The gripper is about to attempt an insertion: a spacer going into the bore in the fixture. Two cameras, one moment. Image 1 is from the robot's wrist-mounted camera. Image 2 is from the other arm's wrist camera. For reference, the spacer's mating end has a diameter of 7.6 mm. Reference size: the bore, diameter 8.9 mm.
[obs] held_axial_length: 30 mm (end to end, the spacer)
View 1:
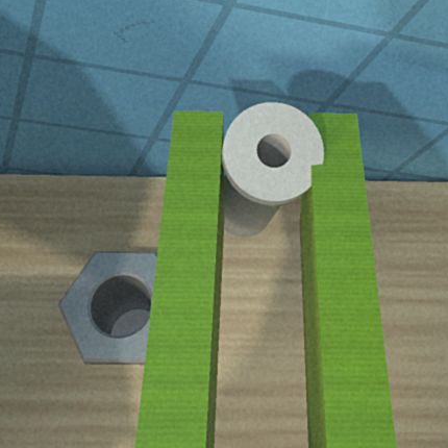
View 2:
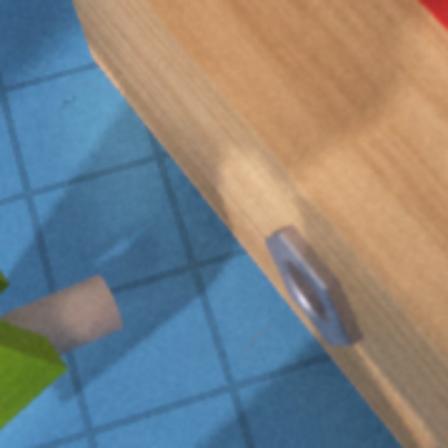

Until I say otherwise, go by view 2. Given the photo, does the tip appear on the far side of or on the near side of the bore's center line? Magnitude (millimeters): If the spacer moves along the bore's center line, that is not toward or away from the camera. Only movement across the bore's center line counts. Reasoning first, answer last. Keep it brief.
View 2: tip at (109, 302), bore at (305, 292)
View 1: tip at (243, 208), bore at (120, 304)
Let g be the gap along the axis, d the offset away from view 2's camera, and s the offset downward in view 2
s ≈ -12.1 mm
In view 2 it looks 21.8 mm out along the axis: 0.98 g + 0.22 d + 0.01 s = 21.8
In view 1 it looks 19.7 mm across the axis (right is positive): 0.86 d - 0.51 s = 19.7
Solving: g = 18.8 mm, d = 15.7 mm
So: Far side, 15.7 mm

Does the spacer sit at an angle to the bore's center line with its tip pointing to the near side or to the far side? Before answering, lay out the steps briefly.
If it were straight, the spacer would be seen about 85° from end-on
It's seen about 81° from end-on
Its back end leans 85 - 81 = 4° to the near side, so its tip points to the far side
So: Far side

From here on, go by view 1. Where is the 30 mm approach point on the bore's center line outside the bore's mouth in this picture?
(89, 244)

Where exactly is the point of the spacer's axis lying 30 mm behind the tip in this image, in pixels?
(273, 151)

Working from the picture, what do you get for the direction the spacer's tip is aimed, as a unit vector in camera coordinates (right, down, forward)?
[-0.14, 0.37, 0.92]

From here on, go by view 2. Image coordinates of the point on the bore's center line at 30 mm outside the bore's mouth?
(92, 431)

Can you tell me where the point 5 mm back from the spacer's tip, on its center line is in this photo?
(73, 317)

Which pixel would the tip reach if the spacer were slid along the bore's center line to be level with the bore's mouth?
(232, 225)

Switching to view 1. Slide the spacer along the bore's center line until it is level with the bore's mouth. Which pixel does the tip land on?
(243, 249)

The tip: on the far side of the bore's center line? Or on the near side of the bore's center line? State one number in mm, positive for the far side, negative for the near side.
3.2

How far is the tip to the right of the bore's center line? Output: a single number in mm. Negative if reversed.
19.6

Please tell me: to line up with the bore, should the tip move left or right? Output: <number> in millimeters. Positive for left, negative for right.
19.6

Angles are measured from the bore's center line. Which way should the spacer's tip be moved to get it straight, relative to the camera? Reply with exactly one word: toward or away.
toward
